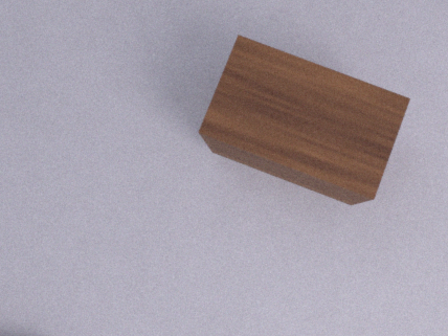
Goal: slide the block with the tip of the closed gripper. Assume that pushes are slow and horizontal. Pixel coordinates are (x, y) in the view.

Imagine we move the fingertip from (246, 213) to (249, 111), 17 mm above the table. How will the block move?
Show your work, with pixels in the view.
In the view, it goes mostly up.
The center of mass is at (300, 128).
The push's line passes left of the center of mass.
Pushing up, left of the center of mass, turns it clockwise.
Answer: It slides, and turns clockwise by about 40° (seen from above).
